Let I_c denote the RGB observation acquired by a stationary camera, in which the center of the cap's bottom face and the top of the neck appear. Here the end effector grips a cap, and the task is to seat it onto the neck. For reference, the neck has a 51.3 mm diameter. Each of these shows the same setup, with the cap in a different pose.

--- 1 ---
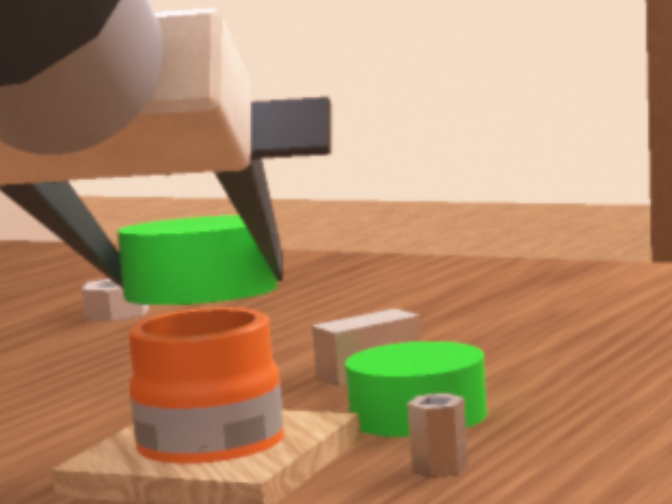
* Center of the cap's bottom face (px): (201, 292)
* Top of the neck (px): (198, 322)

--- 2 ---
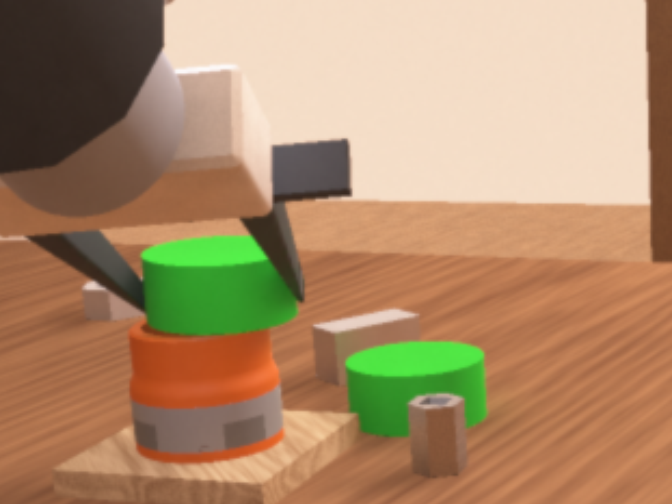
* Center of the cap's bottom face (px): (222, 316)
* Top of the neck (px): (198, 322)

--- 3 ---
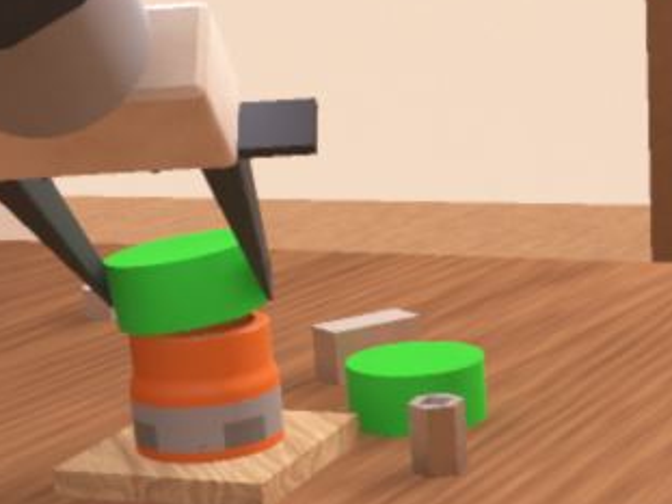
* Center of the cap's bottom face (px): (193, 313)
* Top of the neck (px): (198, 322)

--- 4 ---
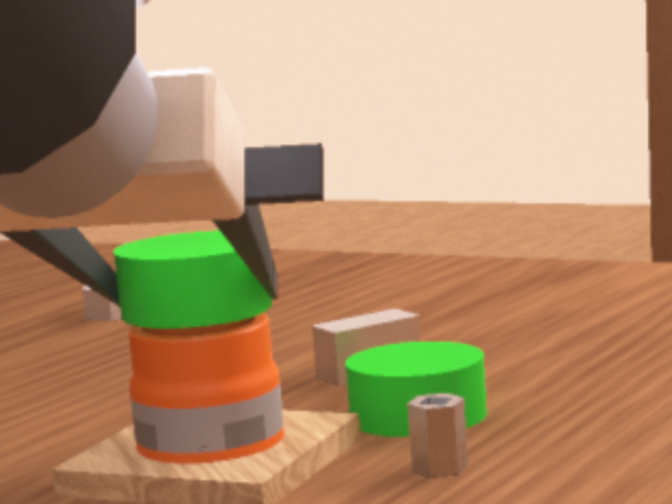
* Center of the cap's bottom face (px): (197, 311)
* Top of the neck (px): (198, 322)

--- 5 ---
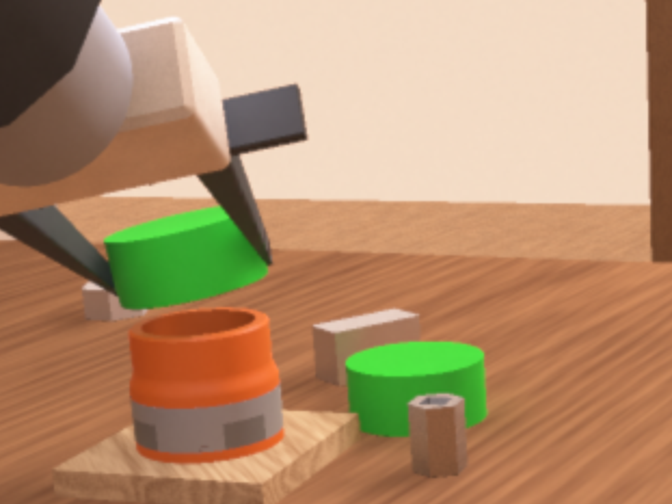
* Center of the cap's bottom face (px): (194, 288)
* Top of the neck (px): (198, 322)

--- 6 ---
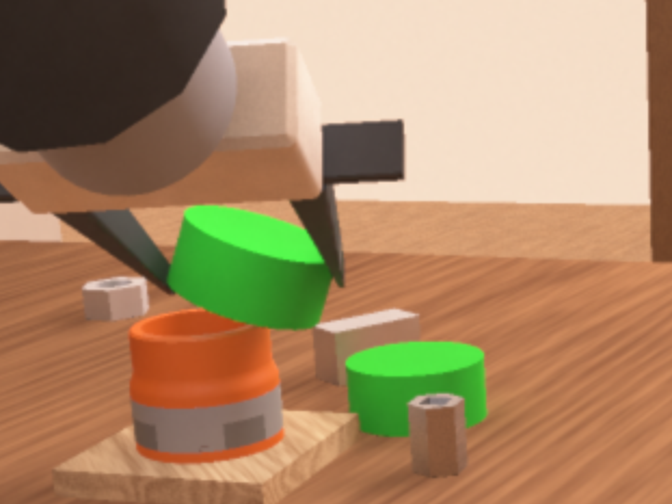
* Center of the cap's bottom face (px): (243, 299)
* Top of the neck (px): (198, 322)

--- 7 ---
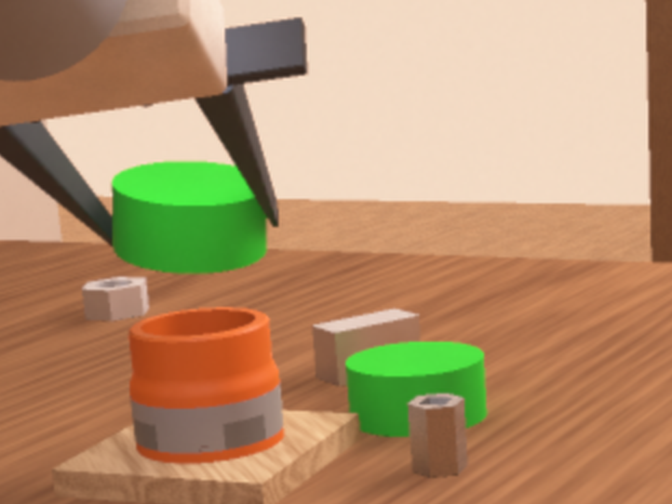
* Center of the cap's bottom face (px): (190, 248)
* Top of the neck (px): (198, 322)

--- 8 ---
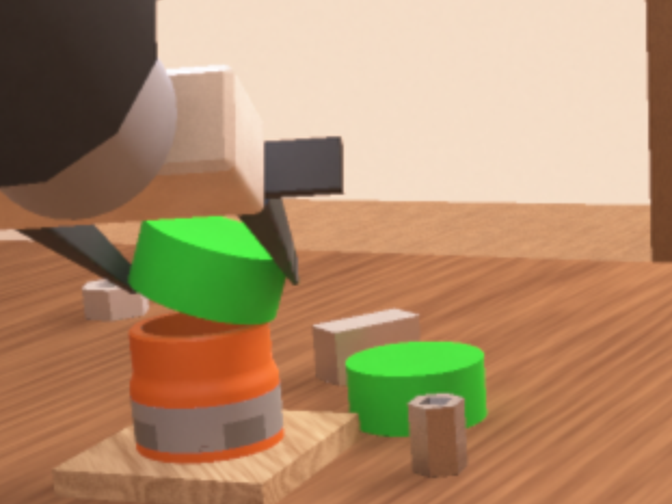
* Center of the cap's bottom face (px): (202, 297)
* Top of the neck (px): (198, 322)
